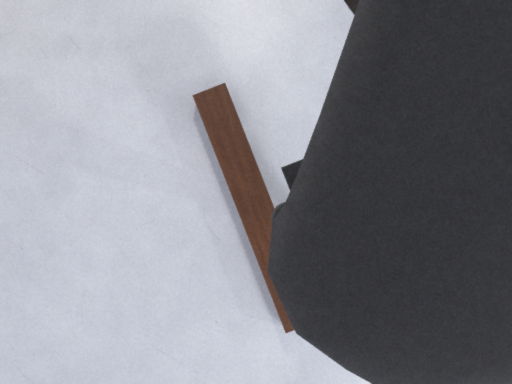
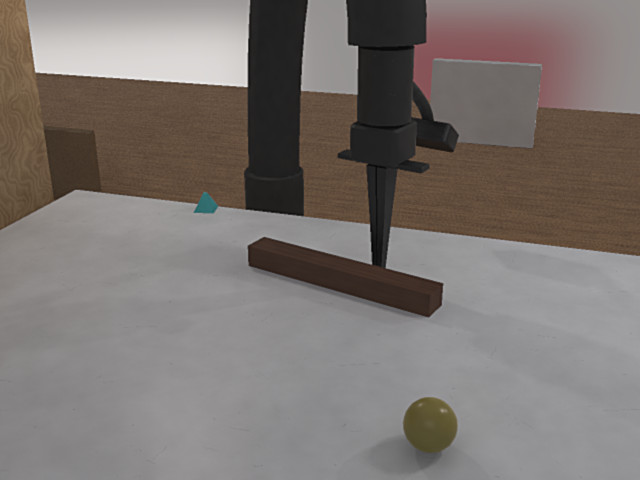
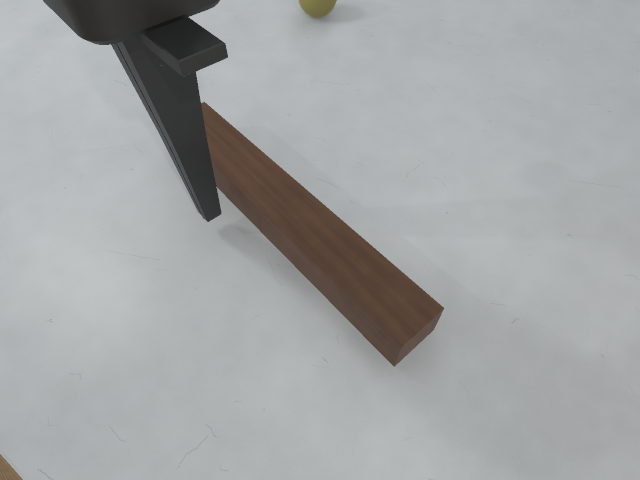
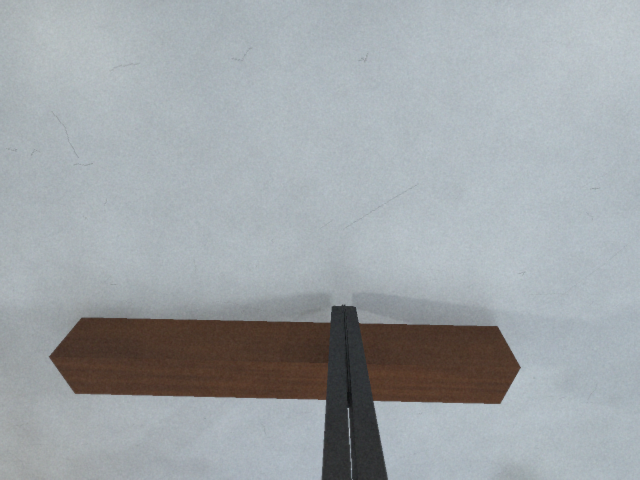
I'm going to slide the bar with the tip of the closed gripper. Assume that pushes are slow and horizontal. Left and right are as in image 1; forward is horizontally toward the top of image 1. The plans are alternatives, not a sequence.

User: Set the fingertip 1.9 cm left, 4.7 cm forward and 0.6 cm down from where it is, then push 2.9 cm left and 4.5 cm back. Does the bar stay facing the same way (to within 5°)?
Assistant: Yes.

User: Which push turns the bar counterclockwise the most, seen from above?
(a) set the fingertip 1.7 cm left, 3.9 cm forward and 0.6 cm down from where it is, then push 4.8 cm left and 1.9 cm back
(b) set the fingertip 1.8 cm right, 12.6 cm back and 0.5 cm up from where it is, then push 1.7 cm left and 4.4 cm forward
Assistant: (a)

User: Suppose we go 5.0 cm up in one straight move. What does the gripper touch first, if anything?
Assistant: Nothing
